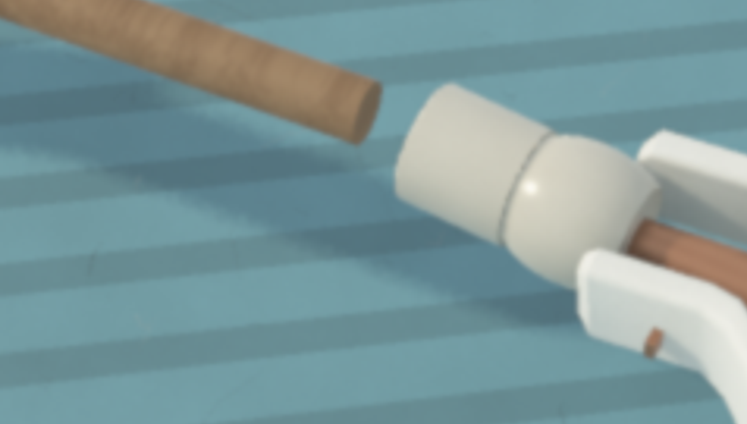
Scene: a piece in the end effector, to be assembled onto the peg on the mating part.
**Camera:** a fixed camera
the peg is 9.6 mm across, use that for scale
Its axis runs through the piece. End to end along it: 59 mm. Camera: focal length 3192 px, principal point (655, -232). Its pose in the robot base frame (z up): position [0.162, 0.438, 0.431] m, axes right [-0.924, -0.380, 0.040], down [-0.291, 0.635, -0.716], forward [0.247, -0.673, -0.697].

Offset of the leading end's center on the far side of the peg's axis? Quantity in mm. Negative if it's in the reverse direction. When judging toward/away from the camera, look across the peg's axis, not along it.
1
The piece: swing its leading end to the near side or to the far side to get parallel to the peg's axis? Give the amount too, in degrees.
0 degrees
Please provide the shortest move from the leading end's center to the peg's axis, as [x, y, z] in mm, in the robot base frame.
[0.0, 0.0, 1.5]
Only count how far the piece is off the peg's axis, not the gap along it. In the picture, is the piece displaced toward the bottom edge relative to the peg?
Yes
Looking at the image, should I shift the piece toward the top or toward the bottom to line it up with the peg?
Shift it toward the top of the image.
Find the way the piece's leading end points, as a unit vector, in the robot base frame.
[1.00, -0.08, 0.05]
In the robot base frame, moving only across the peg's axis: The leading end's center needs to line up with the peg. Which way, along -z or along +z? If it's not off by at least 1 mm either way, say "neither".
+z
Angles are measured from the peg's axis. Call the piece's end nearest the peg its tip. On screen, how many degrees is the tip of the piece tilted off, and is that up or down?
5°, up
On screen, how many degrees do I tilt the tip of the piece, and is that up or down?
5°, down
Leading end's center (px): (425, 140)
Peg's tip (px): (367, 113)
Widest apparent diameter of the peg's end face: 69 px
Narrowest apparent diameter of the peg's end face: 20 px
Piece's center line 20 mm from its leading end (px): (551, 199)
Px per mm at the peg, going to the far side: 2.1
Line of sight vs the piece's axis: 74 degrees
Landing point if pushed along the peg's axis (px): (367, 120)
